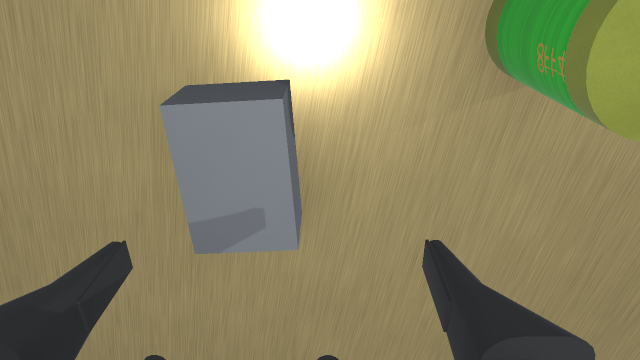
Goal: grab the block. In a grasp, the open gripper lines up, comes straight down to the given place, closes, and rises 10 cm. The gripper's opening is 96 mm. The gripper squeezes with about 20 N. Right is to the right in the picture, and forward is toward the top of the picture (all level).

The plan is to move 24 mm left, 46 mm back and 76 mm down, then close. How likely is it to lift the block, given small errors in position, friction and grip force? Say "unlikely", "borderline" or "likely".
likely

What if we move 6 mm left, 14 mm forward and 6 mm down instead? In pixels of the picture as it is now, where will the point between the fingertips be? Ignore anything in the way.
(257, 207)

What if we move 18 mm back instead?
(278, 296)

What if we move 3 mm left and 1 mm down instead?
(267, 251)

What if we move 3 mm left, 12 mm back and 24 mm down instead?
(275, 241)

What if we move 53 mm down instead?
(288, 181)

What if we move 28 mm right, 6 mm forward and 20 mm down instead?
(357, 206)
